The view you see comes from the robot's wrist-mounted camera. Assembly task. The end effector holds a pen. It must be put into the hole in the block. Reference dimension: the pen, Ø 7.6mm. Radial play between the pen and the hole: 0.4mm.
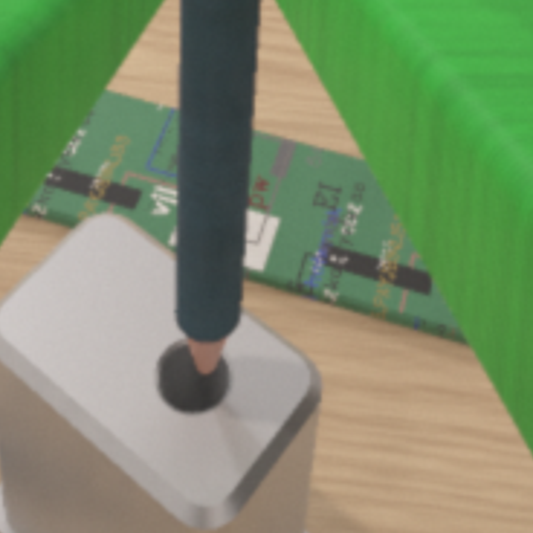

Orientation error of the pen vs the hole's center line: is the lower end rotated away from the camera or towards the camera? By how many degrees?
0 degrees
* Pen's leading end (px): (205,380)
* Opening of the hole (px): (194,374)
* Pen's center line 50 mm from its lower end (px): (217,88)
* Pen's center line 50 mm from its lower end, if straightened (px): (217,88)
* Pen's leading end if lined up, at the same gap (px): (194,374)
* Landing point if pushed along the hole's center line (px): (205,381)
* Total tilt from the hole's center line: 0 degrees
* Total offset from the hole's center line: 2 mm
